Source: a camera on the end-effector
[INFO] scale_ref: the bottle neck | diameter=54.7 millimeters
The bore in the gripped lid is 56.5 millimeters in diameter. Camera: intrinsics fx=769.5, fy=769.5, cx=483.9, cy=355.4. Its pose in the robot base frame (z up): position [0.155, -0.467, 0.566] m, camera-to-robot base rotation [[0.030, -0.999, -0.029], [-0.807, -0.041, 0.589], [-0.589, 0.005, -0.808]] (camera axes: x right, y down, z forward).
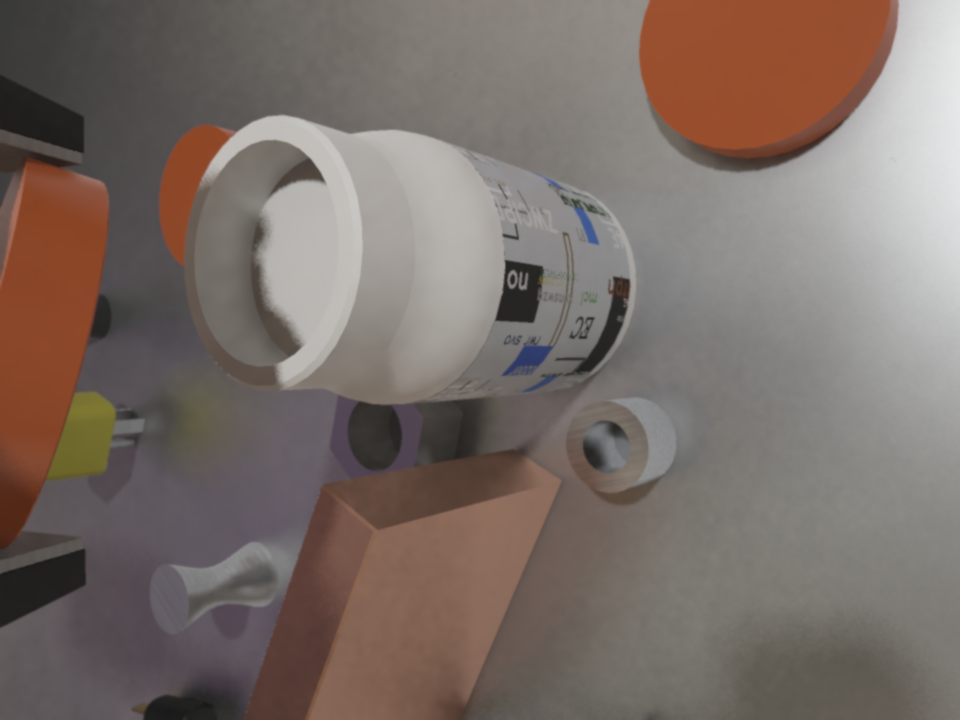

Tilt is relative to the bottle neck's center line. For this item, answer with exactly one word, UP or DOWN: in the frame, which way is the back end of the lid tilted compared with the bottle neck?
UP
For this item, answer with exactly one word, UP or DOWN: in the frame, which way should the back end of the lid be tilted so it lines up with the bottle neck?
DOWN
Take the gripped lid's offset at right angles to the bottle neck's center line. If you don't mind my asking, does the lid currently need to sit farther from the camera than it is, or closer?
closer
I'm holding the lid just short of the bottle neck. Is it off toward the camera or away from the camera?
It's off away from the camera.
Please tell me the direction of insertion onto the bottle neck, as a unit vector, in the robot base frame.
[0.00, 0.00, -1.00]
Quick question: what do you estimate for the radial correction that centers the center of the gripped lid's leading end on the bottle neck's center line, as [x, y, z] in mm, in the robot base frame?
[20.8, -4.4, 0.0]
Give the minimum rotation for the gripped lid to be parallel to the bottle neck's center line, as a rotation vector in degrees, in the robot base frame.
[17, -13, 0]
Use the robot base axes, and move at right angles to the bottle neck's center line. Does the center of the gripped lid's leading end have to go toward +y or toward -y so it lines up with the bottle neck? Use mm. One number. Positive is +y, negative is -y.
-4
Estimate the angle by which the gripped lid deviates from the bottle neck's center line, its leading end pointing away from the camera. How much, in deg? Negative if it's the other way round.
-18
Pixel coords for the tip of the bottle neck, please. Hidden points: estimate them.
(260, 253)
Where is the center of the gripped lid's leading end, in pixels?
(49, 359)
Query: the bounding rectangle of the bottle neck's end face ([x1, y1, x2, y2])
[184, 119, 353, 385]
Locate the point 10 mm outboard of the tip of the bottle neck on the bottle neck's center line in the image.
(216, 248)
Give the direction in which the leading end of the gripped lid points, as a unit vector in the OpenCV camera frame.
[0.78, 0.23, 0.59]
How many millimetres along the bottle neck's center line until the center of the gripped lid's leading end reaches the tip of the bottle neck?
38 mm
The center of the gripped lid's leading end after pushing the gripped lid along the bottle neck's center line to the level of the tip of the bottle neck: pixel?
(244, 357)
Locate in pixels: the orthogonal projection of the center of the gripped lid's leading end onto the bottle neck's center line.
(64, 229)
